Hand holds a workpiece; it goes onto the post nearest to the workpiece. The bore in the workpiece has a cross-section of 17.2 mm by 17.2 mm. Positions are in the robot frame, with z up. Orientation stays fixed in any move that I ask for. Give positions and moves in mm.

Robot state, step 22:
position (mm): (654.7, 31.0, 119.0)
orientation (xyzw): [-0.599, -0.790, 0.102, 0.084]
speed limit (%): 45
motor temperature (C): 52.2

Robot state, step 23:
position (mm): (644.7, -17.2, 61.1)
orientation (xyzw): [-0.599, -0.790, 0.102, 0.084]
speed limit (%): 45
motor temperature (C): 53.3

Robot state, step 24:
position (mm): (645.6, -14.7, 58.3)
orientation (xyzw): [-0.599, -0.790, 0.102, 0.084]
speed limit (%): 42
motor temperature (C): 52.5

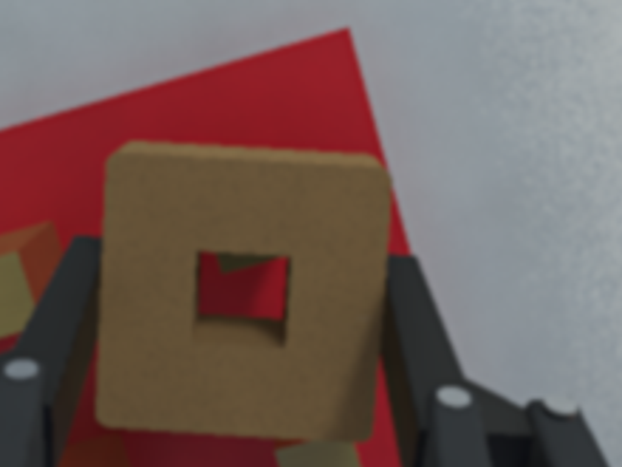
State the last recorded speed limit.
42%
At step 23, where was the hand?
(644.7, -17.2, 61.1)
